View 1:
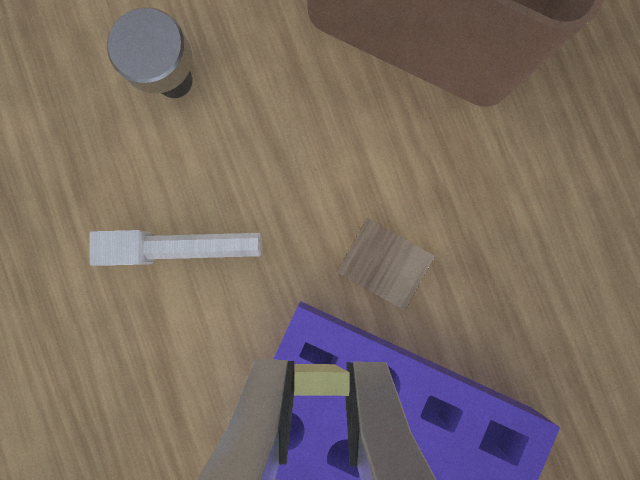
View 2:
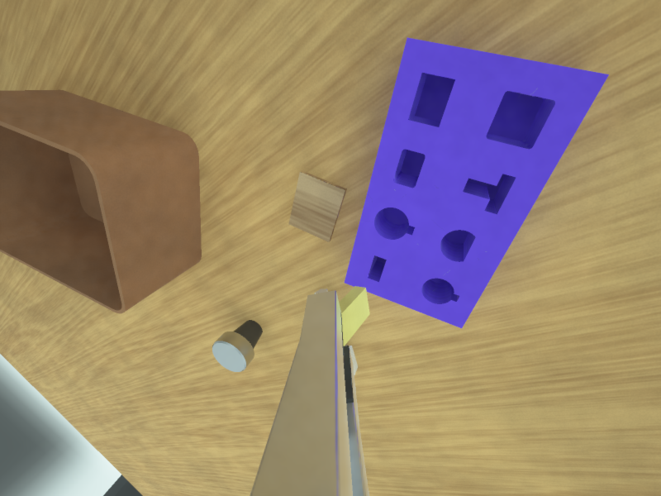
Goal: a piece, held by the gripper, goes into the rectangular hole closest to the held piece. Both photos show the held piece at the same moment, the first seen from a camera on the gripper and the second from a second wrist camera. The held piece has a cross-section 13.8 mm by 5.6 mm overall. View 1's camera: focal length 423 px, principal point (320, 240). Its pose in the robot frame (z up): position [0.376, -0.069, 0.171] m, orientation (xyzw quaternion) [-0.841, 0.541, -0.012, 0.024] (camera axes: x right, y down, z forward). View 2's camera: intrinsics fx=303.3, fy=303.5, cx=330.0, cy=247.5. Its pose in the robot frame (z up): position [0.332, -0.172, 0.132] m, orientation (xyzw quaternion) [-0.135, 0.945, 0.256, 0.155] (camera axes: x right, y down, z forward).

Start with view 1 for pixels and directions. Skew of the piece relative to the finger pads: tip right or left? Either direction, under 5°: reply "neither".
neither
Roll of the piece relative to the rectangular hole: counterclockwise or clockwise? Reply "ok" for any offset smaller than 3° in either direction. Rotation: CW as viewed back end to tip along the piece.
Counterclockwise
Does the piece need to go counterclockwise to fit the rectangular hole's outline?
No
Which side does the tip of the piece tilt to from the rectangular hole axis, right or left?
Left
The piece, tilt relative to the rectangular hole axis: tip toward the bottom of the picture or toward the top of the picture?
Down
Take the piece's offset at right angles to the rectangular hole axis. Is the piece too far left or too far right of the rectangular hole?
left
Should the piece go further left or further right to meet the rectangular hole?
right
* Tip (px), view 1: (314, 372)
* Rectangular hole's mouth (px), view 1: (318, 357)
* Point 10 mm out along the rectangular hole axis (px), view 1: (318, 362)
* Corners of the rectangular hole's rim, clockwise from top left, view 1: (305, 341), (338, 357), (332, 372), (298, 356)
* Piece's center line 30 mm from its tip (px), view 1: (319, 380)
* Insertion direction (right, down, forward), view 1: [0.01, 0.05, 1.00]
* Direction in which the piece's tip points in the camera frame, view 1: [-0.06, 0.23, 0.97]
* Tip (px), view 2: (362, 300)
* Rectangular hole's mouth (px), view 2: (376, 269)
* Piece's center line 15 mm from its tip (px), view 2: (346, 318)
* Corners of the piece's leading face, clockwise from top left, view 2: (354, 286), (365, 287), (369, 314), (359, 312)
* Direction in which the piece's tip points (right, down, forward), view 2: [0.53, -0.38, 0.76]
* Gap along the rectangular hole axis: 26.2 mm
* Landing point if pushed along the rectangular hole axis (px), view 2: (376, 271)
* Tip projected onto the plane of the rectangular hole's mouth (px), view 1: (315, 355)
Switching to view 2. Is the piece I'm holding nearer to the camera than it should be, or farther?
It's farther than it should be.
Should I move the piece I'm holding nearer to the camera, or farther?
I should move it nearer.
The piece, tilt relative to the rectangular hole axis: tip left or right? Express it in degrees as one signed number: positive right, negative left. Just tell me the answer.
+11
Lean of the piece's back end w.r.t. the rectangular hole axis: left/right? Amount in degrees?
Left, 11°
